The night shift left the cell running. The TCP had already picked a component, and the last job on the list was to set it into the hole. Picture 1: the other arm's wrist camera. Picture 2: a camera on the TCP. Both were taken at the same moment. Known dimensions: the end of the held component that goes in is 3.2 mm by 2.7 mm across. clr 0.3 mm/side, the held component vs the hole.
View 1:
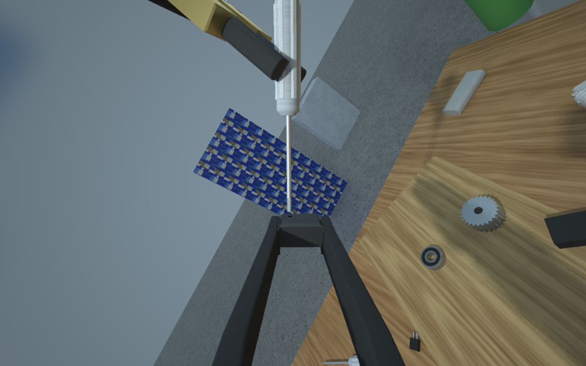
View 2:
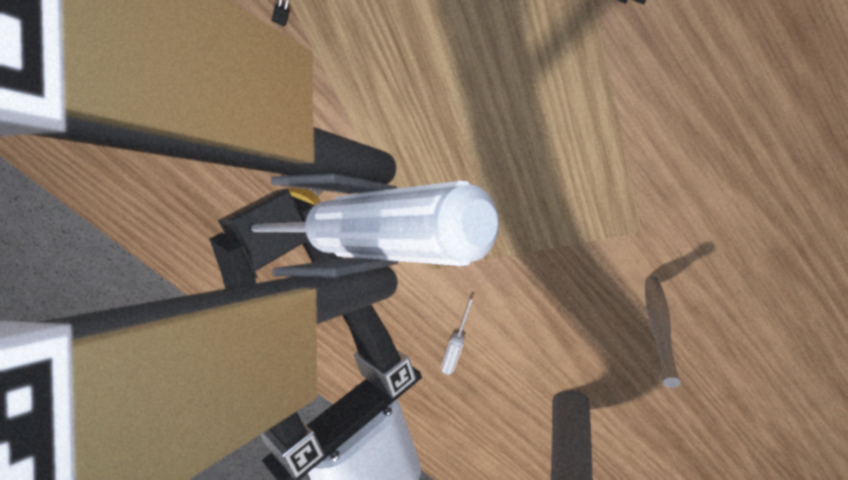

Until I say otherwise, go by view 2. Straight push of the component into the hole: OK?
No. Turn the component 6° counterclockwise, as seen from its tail end. Then push it straight in.
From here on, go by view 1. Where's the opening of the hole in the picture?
[290, 216]
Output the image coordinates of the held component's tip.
[289, 211]
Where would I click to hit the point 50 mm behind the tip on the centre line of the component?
[288, 140]
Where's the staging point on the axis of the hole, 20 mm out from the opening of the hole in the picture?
[289, 189]
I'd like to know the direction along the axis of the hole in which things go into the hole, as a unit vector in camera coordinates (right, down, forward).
[0.01, 0.98, 0.20]
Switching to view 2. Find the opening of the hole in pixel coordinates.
[252, 227]
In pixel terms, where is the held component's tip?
[254, 228]
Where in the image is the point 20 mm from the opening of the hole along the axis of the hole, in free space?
[269, 227]
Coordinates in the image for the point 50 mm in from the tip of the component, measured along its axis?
[304, 226]
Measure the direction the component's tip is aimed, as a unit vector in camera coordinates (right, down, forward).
[-0.56, -0.01, 0.83]
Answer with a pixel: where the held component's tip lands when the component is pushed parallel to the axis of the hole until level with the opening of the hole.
[251, 228]
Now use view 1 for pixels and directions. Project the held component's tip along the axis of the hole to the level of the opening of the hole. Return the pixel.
[289, 216]
